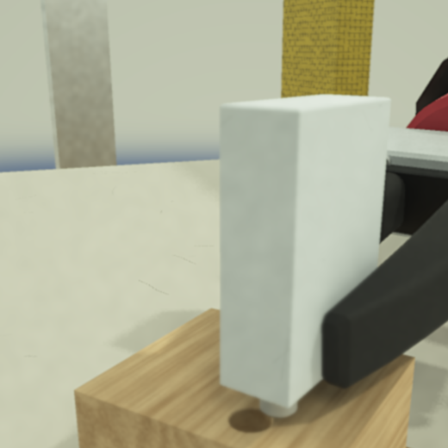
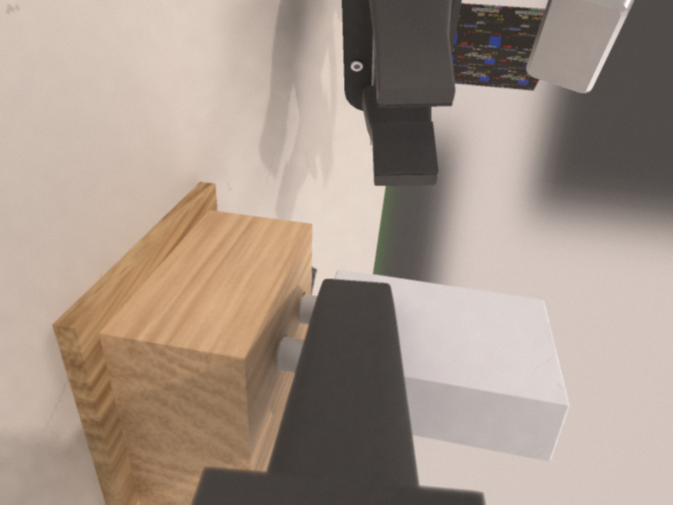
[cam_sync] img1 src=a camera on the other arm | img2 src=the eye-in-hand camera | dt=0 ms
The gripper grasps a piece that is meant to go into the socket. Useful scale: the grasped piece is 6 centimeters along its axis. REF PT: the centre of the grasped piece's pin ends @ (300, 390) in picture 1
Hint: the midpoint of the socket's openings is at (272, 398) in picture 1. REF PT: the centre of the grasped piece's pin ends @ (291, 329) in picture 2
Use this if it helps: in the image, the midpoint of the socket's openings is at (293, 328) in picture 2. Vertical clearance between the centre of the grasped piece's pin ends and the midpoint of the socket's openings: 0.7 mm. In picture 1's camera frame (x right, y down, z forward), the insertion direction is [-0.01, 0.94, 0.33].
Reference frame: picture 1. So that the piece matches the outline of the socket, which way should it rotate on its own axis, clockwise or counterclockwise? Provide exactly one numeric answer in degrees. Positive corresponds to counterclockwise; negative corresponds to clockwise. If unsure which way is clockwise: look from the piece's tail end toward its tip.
3
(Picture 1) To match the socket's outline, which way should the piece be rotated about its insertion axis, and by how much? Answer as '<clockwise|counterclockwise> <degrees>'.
counterclockwise 3
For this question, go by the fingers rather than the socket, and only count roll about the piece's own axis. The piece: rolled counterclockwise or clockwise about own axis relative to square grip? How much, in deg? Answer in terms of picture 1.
0°
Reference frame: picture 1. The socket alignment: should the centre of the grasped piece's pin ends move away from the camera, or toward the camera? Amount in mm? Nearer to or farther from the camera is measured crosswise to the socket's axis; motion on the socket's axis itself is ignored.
Toward, 2.9 mm
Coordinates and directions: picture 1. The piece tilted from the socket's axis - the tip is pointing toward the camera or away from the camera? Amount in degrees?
0°
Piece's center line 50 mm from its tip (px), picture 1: (311, 154)
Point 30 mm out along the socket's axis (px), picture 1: (275, 263)
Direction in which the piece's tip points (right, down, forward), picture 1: [-0.01, 0.95, 0.32]
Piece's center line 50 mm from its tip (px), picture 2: (503, 365)
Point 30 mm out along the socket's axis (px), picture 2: (412, 347)
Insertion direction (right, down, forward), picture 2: [-0.98, -0.14, 0.15]
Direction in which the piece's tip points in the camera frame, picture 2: [-0.98, -0.14, 0.15]
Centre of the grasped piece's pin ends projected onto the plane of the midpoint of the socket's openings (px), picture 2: (288, 328)
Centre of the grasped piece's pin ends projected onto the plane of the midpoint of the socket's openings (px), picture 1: (300, 392)
